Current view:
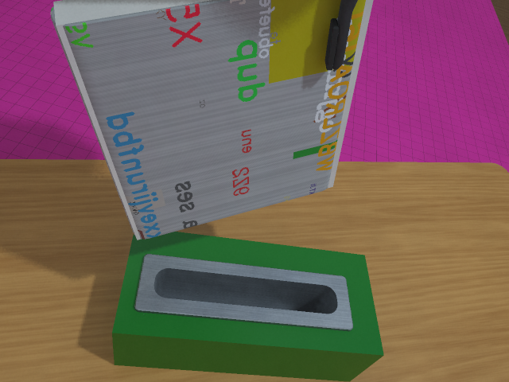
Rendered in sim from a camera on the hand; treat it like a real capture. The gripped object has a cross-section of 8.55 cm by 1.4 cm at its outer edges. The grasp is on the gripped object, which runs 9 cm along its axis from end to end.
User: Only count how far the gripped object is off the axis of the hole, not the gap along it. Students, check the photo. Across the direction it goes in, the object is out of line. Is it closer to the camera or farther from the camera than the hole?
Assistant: Farther
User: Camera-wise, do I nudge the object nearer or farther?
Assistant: nearer
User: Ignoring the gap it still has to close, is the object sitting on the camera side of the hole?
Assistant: No
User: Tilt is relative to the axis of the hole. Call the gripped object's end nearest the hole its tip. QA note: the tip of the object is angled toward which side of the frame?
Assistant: Right
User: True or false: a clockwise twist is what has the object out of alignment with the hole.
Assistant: False
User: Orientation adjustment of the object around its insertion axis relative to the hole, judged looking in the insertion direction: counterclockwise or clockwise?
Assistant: clockwise
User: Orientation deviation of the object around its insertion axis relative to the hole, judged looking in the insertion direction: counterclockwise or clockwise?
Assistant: counterclockwise
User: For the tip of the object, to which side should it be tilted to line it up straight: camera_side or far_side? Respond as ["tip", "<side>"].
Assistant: ["tip", "camera_side"]
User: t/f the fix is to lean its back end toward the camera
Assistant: false
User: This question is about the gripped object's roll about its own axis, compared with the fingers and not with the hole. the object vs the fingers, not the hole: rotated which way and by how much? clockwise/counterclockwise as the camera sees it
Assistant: counterclockwise, 19°
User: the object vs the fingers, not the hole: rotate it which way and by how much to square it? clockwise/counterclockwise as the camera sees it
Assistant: clockwise, 19°
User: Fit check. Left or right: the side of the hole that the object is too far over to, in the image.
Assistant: Left
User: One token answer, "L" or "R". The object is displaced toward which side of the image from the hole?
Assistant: L
